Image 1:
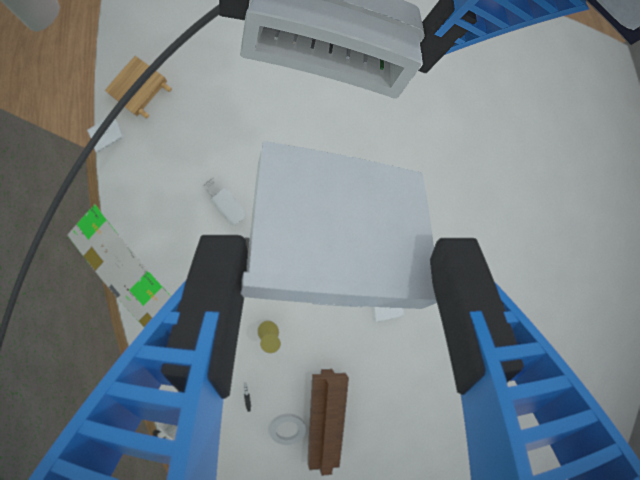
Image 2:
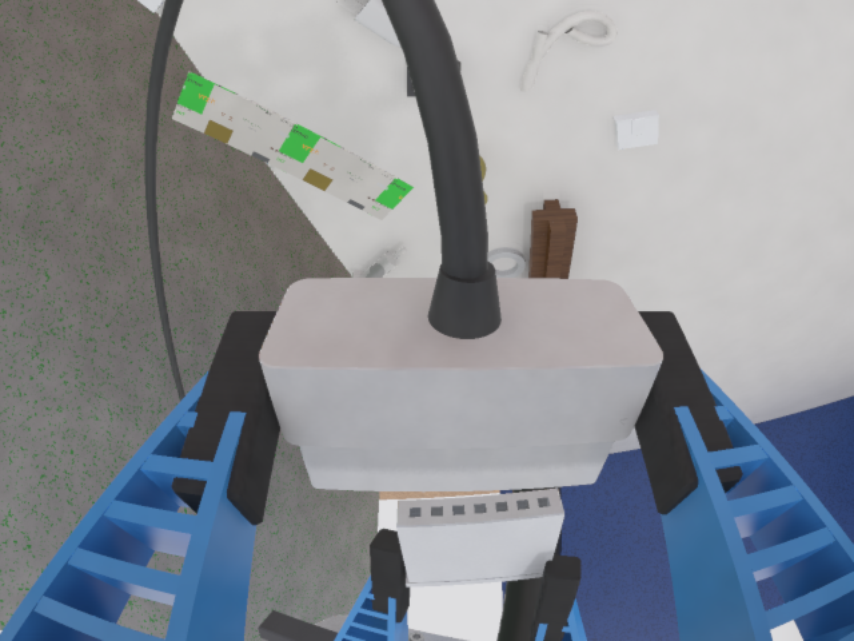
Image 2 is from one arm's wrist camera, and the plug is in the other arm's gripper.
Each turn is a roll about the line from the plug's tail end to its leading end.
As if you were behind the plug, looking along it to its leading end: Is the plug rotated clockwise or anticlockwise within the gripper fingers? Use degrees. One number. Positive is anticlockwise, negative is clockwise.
-15.5
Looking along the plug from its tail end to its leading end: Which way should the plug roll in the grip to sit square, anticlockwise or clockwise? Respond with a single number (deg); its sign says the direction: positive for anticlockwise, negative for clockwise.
15.5
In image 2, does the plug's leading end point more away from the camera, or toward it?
toward
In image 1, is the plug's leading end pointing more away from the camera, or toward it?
away
